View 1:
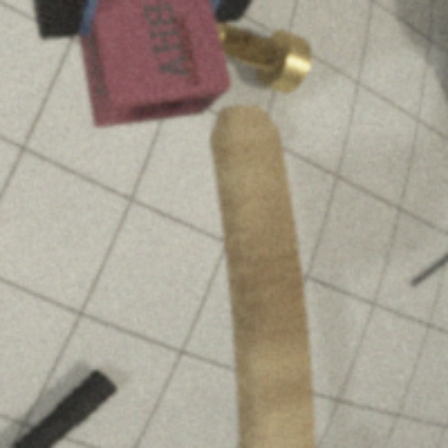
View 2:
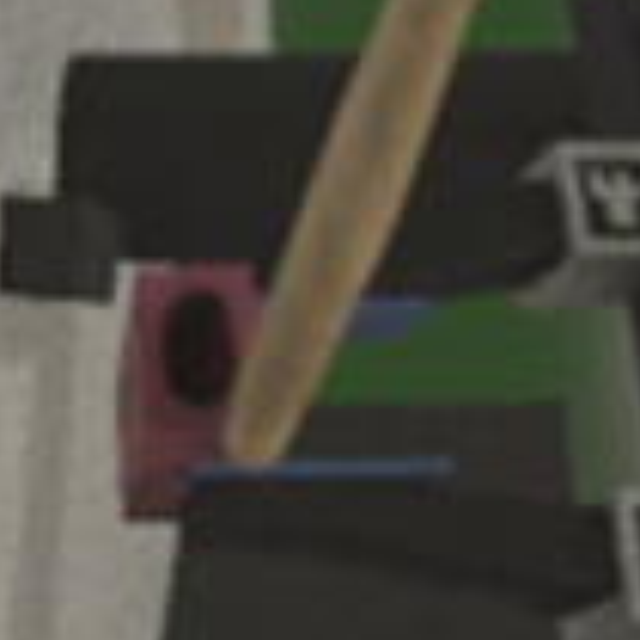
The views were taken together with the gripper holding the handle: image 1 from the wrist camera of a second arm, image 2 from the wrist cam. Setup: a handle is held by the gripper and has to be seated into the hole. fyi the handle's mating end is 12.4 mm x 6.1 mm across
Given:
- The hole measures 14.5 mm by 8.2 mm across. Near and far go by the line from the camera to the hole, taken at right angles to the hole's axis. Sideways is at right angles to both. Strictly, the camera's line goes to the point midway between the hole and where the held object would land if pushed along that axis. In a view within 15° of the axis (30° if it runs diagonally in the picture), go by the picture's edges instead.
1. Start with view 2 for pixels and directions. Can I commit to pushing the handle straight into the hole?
Not yet. Tilt the handle's back end 4° towards the camera, pivoting on its leading end. Roll it 16° counterclockwise, as seen from its back end. Shift the handle 8.7 mm left and 8.3 mm away from the camera. Then slide it straight in.
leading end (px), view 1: (240, 109)
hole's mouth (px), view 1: (161, 109)
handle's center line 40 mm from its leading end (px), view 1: (274, 374)
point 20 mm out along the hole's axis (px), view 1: (184, 235)
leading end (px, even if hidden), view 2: (253, 427)
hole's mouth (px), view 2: (198, 344)
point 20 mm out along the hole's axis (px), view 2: (217, 276)
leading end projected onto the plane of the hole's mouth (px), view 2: (250, 436)
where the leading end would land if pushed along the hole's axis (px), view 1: (235, 90)
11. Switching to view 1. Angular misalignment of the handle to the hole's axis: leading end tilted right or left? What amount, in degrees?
right, 2°
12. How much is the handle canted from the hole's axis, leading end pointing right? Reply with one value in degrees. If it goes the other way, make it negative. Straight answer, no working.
+2
